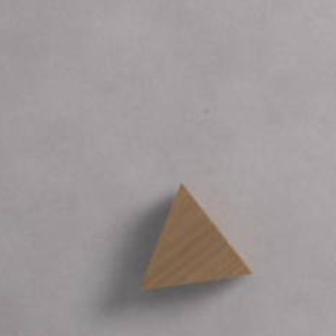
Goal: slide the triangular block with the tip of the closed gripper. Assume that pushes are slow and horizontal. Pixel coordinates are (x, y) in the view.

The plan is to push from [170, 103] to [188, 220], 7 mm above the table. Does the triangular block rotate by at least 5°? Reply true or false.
false
